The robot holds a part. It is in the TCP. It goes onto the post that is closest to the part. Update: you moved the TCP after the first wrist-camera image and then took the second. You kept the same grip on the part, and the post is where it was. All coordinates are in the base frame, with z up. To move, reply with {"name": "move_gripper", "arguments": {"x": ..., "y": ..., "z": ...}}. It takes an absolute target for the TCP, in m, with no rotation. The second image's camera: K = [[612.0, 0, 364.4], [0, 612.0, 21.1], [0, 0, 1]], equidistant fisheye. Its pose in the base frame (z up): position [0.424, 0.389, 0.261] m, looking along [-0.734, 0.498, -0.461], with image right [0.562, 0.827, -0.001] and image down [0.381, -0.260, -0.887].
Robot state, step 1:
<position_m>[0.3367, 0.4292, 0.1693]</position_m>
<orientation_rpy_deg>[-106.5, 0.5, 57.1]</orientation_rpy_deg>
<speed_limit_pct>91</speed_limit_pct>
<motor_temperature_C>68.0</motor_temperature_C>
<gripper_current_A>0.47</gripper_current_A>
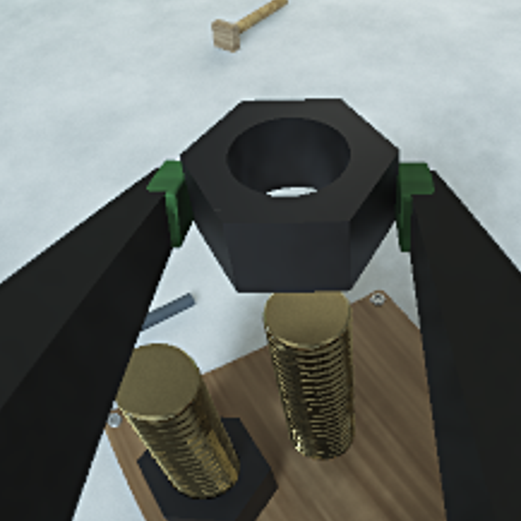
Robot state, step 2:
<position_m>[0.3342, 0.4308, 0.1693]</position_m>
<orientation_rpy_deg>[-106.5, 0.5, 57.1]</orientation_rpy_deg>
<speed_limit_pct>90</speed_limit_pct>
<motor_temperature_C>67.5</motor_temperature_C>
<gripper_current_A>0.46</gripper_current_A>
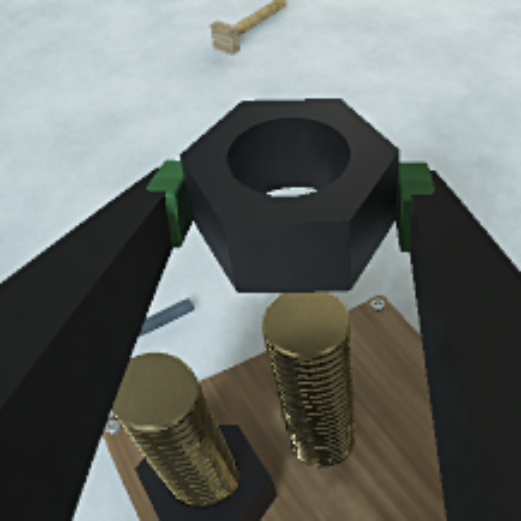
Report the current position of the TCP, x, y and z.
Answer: [0.3342, 0.4308, 0.1693]
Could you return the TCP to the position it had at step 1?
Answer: {"name": "move_gripper", "arguments": {"x": 0.3367, "y": 0.4292, "z": 0.1693}}
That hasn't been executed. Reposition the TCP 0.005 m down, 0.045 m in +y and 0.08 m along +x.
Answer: {"name": "move_gripper", "arguments": {"x": 0.4142, "y": 0.4758, "z": 0.1643}}
